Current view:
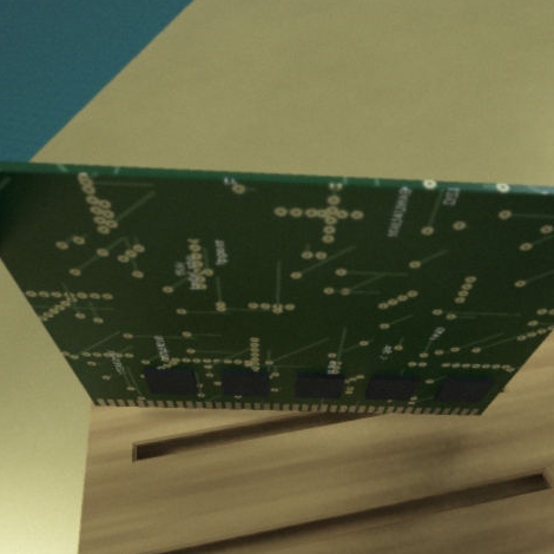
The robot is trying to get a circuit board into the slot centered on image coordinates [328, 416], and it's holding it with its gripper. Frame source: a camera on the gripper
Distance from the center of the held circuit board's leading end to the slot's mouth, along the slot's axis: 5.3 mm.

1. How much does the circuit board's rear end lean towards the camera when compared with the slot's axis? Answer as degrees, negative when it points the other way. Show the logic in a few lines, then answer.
Leading end at [291, 407]
50 mm back along its center line: [304, 276]
If it were straight, that would be at [288, 257]
The difference has a component of 18.4 px closer to the camera
At about 5.42 px/mm, that's 18.4 / 5.42 = 3.4 mm
Its rear end leans asin(3.4 / 50) = 4° that way, so its leading end points farther from the camera
Answer: +4
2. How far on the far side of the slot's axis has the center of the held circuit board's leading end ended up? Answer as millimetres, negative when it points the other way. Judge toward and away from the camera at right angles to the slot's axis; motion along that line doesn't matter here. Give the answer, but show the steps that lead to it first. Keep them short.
Leading end at [291, 407], slot at [328, 416]
Gap along the axis ≈ 5.3 mm
Pushed straight in, it lands at [291, 417]
Its miss has a component of 3.4 px closer to the camera
Scale that way ≈ 4.4 px/mm
Offset = 3.4 / 4.4 = 0.8 mm
Answer: -0.8
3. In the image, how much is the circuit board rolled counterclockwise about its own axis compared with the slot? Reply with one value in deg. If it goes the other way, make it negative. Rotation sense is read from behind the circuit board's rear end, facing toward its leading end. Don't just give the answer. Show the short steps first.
Across its leading end, its midline runs from [105, 402] to [470, 412]
Matched to the slot, that would run from [100, 439] to [461, 379]
So it's rolled about 11° clockwise
Answer: -11
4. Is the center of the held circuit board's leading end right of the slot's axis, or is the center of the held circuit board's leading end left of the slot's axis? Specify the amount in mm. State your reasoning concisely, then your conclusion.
Leading end at [291, 407], slot at [328, 416]
Gap along the axis ≈ 5.3 mm
Pushed straight in, it lands at [291, 417]
Its miss has a component of 37.3 px left
Scale that way ≈ 4.52 px/mm
Offset = 37.3 / 4.52 = 8.3 mm
Answer: 8.3 mm left
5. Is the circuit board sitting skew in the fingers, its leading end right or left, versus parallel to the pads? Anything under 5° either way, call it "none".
none
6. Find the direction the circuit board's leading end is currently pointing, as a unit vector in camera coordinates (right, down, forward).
[-0.06, 0.64, 0.77]
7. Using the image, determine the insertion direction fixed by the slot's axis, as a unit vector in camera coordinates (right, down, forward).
[-0.02, 0.69, 0.72]
